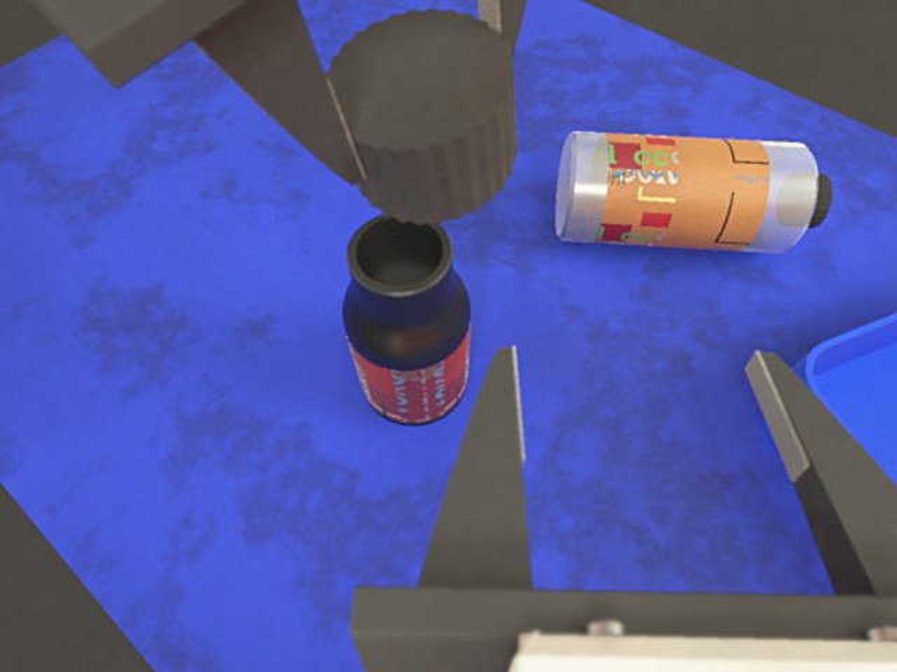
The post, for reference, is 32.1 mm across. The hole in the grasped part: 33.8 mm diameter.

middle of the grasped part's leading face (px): (433, 155)
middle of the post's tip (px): (399, 250)
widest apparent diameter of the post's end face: 103 px
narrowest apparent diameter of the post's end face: 81 px
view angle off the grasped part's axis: 42°
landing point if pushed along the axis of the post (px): (437, 265)
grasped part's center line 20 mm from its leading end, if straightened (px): (431, 81)
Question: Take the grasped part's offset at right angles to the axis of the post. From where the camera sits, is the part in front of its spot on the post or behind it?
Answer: in front
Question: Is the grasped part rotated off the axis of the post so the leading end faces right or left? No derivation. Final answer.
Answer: right
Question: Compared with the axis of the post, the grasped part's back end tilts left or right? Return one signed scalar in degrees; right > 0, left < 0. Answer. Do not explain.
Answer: -8
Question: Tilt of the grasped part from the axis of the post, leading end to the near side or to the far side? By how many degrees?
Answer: far side, 5°
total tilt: 9°
